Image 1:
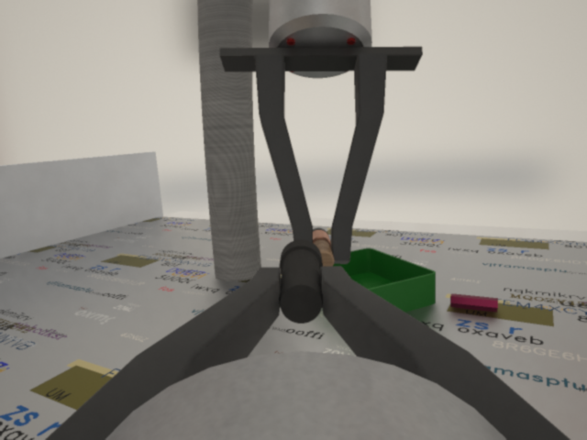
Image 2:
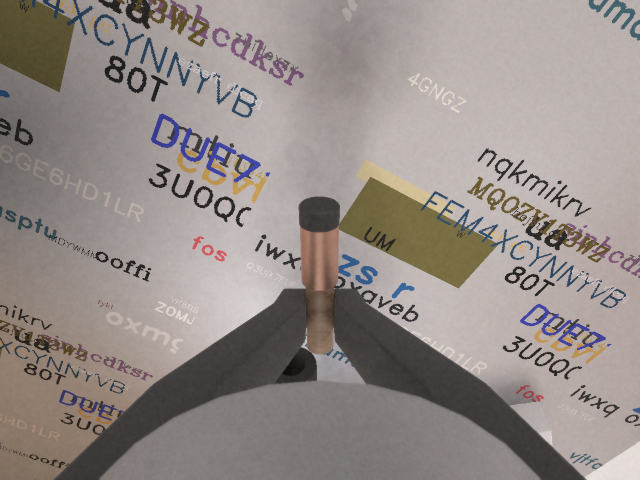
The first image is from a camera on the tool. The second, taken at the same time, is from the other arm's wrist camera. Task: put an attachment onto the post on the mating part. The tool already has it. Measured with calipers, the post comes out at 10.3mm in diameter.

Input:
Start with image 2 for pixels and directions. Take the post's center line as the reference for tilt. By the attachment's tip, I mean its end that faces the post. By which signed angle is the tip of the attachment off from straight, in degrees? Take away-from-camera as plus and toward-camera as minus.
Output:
-5°

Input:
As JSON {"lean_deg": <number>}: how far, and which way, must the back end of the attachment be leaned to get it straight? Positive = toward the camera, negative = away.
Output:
{"lean_deg": 5}

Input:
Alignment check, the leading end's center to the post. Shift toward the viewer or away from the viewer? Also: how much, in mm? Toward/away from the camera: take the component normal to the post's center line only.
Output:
Away, 2.2 mm

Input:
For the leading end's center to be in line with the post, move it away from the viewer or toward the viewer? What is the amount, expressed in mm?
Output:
Away, 2.2 mm

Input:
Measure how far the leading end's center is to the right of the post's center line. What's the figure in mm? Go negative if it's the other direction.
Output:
-11.5

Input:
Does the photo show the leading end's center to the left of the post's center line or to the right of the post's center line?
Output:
Left

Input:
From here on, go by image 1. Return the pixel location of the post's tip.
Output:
[323, 261]

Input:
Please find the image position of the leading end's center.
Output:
[301, 259]

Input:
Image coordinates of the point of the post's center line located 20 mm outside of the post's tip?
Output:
[326, 271]

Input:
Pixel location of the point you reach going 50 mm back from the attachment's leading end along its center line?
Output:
[301, 302]

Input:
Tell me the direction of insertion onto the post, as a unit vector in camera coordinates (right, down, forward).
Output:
[0.01, -0.15, 0.99]

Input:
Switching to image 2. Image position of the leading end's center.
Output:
[291, 364]

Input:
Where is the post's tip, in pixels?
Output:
[320, 346]

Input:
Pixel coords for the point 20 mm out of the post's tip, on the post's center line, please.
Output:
[320, 383]

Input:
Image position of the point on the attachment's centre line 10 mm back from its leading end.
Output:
[292, 381]

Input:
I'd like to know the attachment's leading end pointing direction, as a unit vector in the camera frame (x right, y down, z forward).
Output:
[0.00, -0.82, -0.57]

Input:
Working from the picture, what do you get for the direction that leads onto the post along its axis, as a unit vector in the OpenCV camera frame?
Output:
[-0.01, -0.87, -0.49]

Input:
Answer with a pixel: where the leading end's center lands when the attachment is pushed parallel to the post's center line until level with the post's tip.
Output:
[290, 351]

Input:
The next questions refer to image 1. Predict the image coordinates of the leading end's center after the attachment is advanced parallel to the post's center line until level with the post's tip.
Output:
[301, 256]

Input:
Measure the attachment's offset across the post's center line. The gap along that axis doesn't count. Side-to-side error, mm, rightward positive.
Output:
-11.4 mm

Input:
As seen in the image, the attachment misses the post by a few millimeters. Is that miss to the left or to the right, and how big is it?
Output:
To the left, 11.4 mm

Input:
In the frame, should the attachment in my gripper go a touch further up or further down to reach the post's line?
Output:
down

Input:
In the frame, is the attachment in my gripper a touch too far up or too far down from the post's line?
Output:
up
